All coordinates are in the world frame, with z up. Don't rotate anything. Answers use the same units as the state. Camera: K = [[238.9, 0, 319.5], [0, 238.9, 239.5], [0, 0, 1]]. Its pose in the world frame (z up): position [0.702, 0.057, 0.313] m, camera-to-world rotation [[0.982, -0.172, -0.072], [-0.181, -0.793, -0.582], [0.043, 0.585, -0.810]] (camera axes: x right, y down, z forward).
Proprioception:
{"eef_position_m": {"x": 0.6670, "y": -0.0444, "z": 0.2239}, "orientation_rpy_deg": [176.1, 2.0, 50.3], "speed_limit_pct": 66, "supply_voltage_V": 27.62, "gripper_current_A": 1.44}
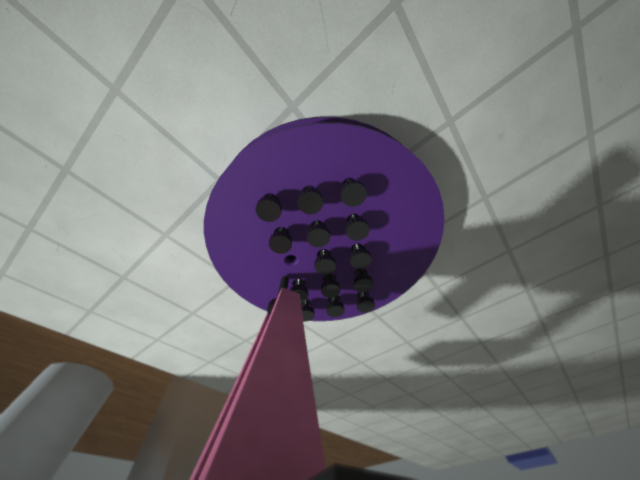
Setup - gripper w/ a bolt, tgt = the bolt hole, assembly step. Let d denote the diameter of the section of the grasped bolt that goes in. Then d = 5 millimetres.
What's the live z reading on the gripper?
0.2239 m
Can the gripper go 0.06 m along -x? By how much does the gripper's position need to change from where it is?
{"x": -0.0600, "y": 0.0000, "z": 0.0000}
